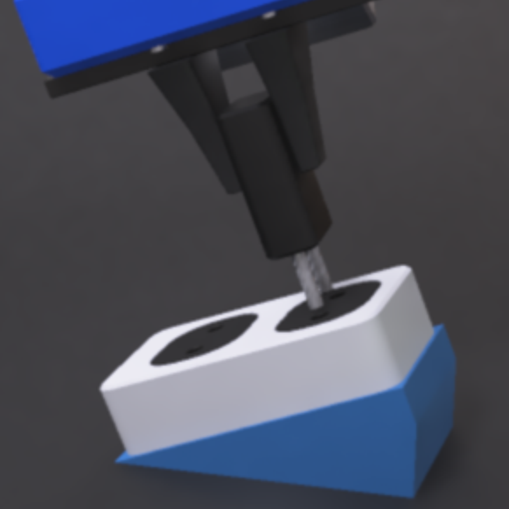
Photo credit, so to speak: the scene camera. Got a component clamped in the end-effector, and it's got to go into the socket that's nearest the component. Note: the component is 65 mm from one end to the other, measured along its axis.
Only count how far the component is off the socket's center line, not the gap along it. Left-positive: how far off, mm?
1.2 mm
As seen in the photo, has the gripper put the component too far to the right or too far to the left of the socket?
It has put it too far to the left.
